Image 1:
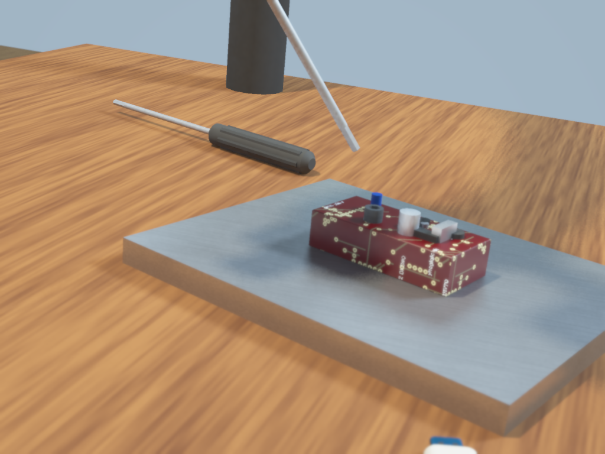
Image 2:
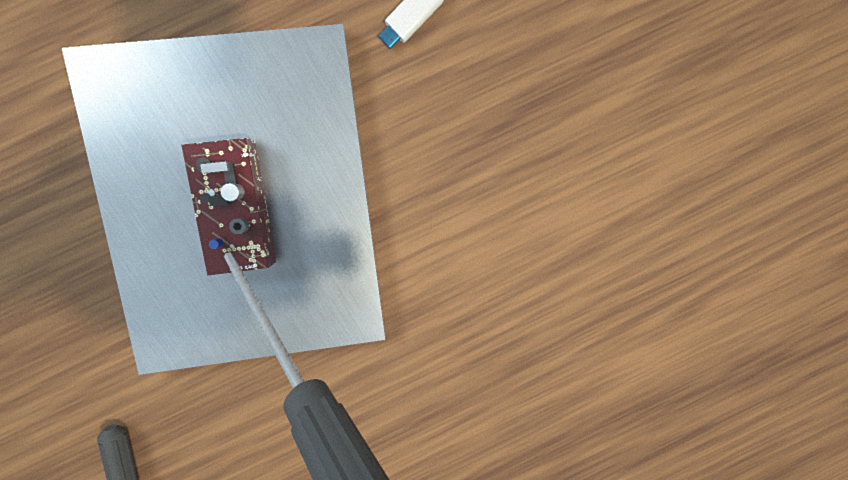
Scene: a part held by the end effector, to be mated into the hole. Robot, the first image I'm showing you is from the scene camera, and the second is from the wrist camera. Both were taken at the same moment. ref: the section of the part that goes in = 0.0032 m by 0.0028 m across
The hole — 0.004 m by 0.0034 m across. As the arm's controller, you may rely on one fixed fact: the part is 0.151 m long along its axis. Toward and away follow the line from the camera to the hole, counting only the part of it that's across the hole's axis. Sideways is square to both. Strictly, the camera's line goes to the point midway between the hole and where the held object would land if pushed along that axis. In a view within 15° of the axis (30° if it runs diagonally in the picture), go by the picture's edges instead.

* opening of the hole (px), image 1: (374, 207)
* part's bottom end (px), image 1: (356, 149)
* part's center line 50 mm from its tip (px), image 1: (287, 27)
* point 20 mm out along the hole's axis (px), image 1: (381, 153)
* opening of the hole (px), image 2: (237, 226)
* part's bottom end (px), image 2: (228, 255)
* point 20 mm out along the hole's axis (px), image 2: (219, 232)
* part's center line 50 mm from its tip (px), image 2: (265, 324)
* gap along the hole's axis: 19.1 mm
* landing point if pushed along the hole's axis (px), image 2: (244, 247)
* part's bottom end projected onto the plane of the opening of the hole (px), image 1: (350, 201)
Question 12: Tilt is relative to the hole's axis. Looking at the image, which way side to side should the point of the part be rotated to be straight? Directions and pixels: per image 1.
Left
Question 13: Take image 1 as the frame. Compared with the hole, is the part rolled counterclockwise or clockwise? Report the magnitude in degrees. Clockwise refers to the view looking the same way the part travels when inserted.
Can't tell exactly from this view: probably between 26° clockwise and 7° counterclockwise. A closer look or another angle would help.
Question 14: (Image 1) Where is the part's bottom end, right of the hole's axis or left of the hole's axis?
left
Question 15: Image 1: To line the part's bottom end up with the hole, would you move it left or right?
right
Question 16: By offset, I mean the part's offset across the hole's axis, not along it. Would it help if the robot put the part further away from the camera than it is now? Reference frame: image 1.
No
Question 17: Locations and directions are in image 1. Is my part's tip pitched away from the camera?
Yes.
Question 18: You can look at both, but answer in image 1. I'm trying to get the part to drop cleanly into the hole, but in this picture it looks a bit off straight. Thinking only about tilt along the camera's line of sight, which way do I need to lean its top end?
Away from the camera
